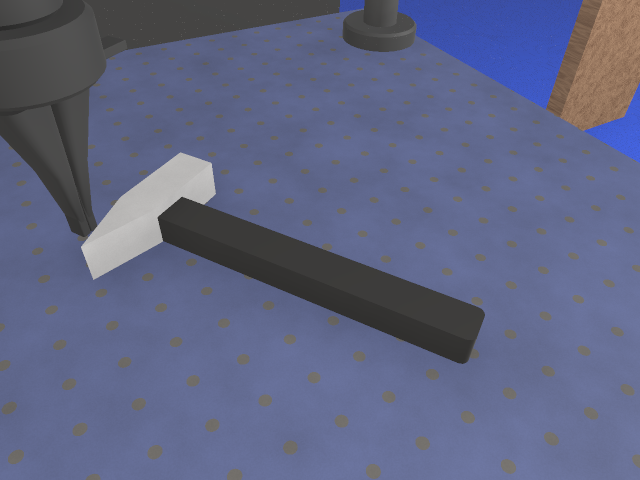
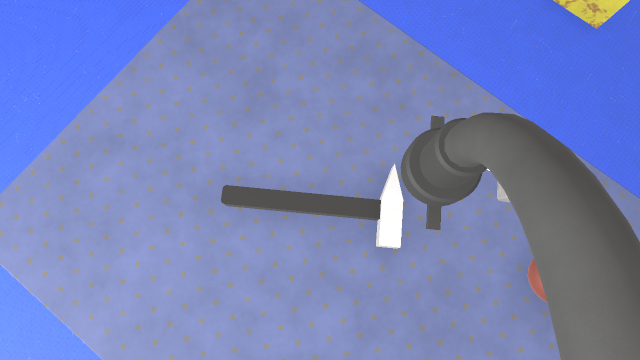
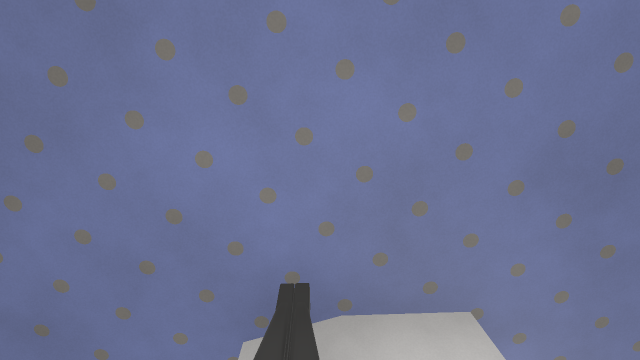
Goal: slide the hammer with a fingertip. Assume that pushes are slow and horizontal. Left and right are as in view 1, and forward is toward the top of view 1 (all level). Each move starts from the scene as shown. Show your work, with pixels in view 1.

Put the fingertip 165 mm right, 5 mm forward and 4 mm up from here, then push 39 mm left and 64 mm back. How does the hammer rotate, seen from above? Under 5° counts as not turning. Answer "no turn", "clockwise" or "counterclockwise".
Center of mass: (174, 212)
Path: (322, 225) to (259, 292)
Looking along the push, its line passes 94 mm left of the center of mass.
Pushing on the left turns it clockwise.
Answer: clockwise

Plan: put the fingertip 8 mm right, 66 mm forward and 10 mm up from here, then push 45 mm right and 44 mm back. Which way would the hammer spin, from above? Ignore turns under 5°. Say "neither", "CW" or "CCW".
Center of mass: (174, 212)
Path: (119, 164) to (164, 200)
Looking along the push, its line passes 1 mm left of the center of mass.
That leaves almost no lever to turn it.
Answer: neither

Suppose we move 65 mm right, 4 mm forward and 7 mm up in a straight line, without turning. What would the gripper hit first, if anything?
Path of the gripper's tip: (84, 229) to (178, 219)
Height above the table: 8 mm to 15 mm
After 16 mm, a finger hits the hammer at (116, 202).
Answer: The hammer
